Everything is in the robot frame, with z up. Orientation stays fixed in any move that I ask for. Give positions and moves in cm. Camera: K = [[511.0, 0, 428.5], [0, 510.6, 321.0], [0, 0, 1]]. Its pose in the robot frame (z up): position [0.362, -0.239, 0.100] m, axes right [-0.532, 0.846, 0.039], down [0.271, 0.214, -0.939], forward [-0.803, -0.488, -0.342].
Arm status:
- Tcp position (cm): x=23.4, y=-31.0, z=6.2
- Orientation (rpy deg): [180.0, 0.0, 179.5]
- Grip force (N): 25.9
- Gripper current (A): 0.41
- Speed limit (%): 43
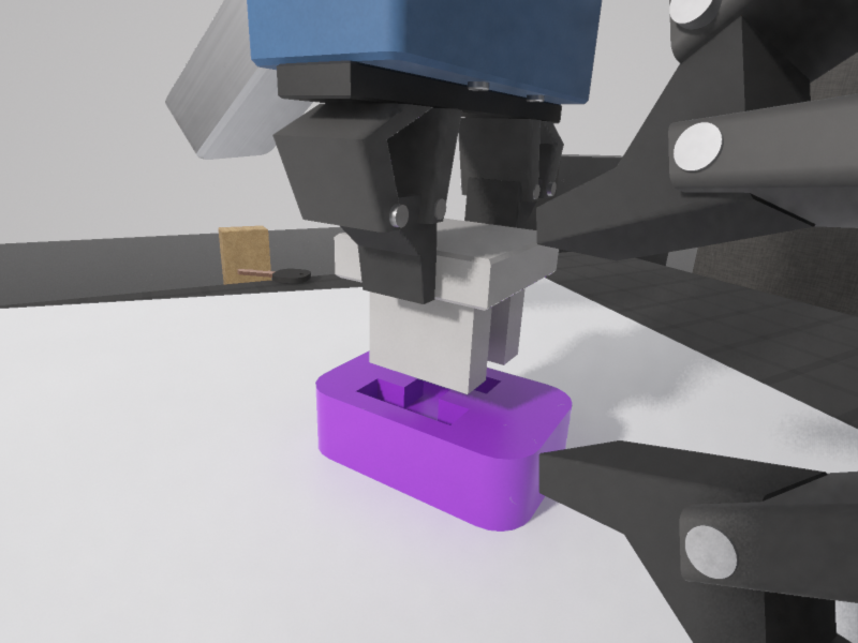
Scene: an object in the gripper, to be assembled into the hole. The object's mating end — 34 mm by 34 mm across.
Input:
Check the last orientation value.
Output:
[180.0, 0.0, 179.5]

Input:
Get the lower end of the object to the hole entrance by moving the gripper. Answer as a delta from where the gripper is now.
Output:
x=0.0, y=-0.5, z=-1.1

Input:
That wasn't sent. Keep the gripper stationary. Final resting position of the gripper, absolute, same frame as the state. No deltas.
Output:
x=23.4, y=-31.0, z=6.2
